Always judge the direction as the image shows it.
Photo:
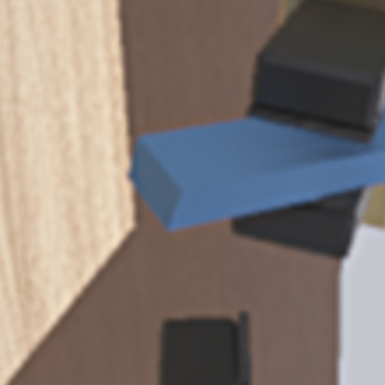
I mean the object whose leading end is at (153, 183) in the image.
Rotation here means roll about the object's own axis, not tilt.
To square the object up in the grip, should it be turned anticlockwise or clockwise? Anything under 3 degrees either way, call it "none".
anticlockwise
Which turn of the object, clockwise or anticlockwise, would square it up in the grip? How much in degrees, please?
16 degrees anticlockwise
